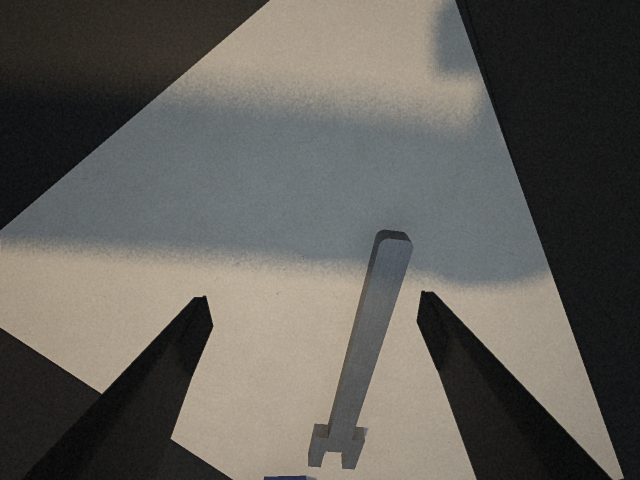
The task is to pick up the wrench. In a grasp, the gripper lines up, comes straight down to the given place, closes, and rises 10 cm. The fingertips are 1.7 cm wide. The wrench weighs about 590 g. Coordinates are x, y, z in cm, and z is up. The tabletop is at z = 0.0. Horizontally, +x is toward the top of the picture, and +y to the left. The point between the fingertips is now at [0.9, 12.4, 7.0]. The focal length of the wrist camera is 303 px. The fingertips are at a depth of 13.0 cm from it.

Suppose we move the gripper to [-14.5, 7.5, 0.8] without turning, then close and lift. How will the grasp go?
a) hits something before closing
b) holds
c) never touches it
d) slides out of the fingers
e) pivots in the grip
b

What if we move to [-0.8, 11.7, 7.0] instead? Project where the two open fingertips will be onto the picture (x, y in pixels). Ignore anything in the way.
[232, 340] and [428, 336]

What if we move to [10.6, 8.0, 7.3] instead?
[308, 40] and [635, 33]
